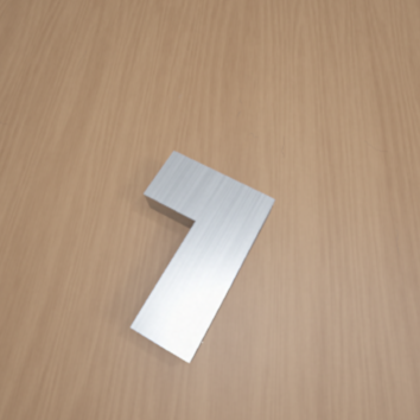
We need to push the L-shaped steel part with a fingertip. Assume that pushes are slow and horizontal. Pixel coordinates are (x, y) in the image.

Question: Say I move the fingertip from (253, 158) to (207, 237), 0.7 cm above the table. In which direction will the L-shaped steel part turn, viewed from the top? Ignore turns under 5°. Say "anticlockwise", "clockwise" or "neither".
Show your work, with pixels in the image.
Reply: In the image, it goes mostly down.
The center of mass is at (202, 243).
The push's line passes through the center of mass.
Pushing down, through the center of mass, slides it with almost no turn.
Answer: neither
